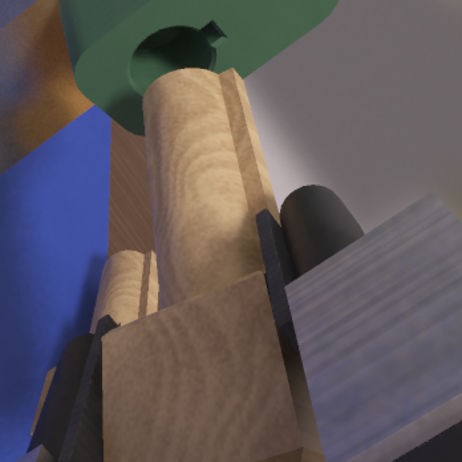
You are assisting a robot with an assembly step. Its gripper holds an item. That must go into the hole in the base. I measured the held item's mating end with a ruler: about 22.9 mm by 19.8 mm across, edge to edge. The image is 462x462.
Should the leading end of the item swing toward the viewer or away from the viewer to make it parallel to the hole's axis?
away
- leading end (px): (186, 96)
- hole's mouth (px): (172, 64)
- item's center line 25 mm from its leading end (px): (202, 191)
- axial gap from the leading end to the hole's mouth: 11 mm
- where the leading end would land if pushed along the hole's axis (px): (173, 68)
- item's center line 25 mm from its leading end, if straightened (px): (223, 178)
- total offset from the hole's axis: 1 mm
